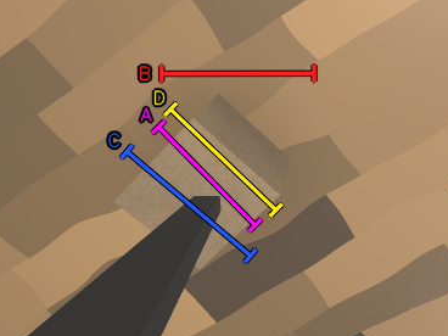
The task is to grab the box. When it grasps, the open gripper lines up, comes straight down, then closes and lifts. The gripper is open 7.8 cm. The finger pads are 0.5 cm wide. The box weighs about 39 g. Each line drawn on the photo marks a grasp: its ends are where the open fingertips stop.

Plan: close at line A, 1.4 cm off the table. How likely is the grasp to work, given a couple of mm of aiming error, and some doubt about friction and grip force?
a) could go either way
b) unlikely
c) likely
c
